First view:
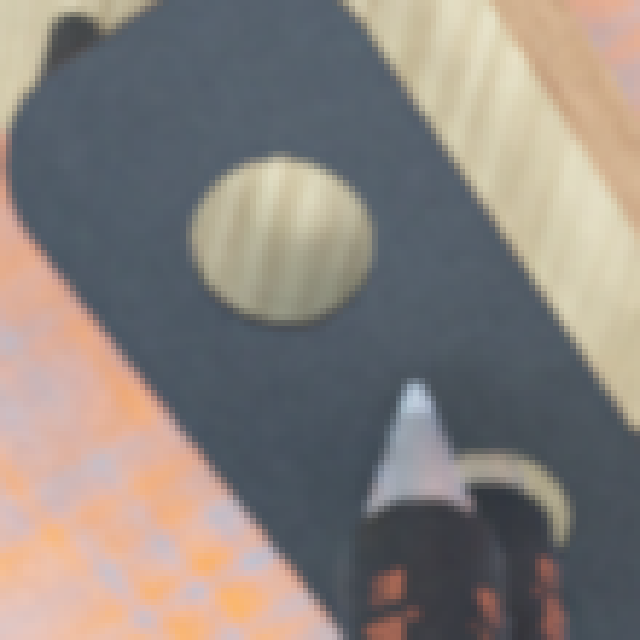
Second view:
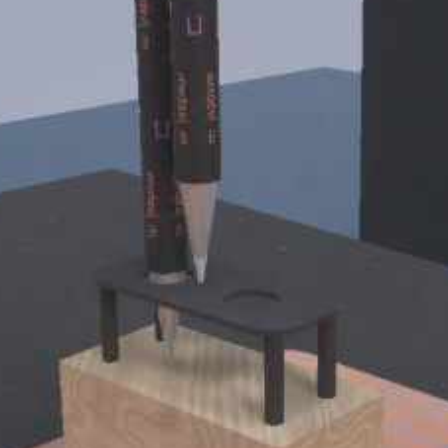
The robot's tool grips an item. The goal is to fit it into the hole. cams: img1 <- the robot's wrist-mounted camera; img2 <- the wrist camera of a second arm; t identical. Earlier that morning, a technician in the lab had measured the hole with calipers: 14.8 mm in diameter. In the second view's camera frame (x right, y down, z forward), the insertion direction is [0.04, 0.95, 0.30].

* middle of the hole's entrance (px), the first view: [282, 247]
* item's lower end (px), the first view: [415, 389]
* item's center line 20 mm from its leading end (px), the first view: [419, 509]
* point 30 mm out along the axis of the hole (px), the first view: [273, 421]
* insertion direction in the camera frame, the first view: [-0.06, -0.60, 0.80]
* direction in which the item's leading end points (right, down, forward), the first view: [-0.06, -0.60, 0.80]
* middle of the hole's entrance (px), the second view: [251, 299]
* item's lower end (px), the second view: [200, 281]
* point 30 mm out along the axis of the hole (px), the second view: [249, 189]
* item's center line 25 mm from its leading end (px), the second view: [198, 192]
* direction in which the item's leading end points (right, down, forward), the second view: [0.04, 0.95, 0.30]
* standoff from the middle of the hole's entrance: 2 mm
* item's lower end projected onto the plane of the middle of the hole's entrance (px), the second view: [201, 289]
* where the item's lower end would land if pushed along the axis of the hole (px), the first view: [415, 377]
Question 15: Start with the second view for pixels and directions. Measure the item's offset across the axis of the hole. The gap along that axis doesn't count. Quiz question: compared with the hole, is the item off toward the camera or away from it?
Away from it
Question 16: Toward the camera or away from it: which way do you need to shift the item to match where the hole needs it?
Toward
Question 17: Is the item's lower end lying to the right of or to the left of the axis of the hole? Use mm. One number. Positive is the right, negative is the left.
-13
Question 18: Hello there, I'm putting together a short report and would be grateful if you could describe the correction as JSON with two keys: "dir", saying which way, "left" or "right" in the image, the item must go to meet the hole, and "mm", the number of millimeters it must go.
{"dir": "right", "mm": 13}
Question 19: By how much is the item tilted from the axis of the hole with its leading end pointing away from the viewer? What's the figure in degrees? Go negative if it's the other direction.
0
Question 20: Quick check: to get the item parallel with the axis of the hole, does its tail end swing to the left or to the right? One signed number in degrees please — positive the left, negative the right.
0
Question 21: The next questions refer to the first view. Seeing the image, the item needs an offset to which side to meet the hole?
The left
